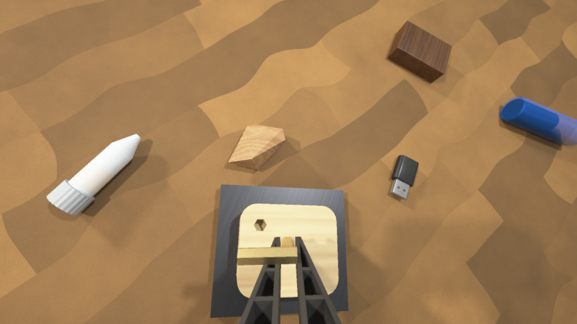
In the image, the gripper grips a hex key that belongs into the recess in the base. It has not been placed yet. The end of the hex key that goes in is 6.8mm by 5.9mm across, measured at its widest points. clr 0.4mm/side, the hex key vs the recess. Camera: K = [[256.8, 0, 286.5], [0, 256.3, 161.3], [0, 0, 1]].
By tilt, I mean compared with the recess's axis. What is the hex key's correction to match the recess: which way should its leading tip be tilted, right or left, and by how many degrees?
Left, 12 degrees
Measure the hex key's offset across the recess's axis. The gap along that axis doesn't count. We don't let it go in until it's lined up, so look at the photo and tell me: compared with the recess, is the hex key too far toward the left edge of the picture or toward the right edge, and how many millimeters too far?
Toward the right edge, 16 mm
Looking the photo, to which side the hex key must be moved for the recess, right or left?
Left
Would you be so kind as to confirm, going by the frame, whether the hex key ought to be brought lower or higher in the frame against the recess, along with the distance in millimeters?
Higher, 10 mm
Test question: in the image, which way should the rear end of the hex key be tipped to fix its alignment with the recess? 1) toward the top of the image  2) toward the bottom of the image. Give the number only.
1
